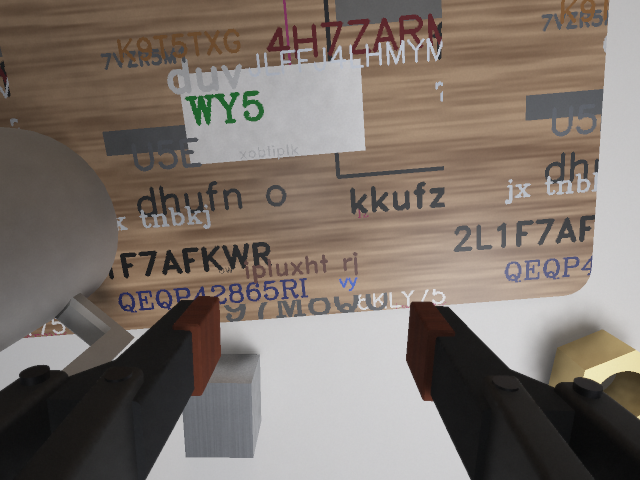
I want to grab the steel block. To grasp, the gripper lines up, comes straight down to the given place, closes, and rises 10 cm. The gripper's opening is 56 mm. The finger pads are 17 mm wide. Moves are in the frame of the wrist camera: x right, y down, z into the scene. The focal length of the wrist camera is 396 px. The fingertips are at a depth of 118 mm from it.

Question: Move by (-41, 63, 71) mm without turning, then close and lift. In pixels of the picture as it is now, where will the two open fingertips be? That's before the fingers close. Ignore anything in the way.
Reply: (172, 426) and (289, 428)

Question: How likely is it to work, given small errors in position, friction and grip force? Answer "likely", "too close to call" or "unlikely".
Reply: likely

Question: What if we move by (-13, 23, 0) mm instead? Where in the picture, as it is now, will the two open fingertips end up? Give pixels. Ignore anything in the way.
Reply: (176, 403) and (363, 408)
